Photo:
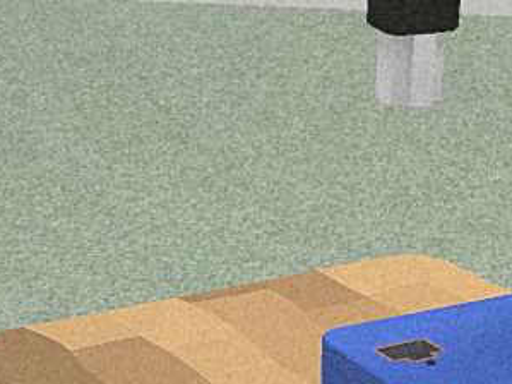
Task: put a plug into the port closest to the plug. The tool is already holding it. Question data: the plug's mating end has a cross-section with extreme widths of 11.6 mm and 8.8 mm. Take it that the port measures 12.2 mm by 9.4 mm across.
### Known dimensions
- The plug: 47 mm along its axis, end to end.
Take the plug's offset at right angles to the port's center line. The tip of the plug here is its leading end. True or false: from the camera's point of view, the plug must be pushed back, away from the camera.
False

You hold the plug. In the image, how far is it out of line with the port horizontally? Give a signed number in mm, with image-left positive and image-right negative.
+2 mm
